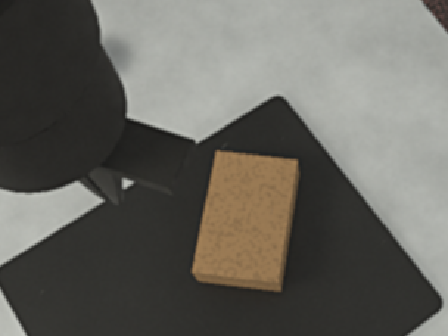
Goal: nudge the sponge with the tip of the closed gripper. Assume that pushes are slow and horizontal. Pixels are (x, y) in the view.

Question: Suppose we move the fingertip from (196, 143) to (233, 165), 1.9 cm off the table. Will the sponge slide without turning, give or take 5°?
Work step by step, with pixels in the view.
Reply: In the view, it goes mostly right.
The center of mass is at (248, 220).
The push's line passes above the center of mass.
Pushing right, above the center of mass, turns it clockwise.
Answer: No.
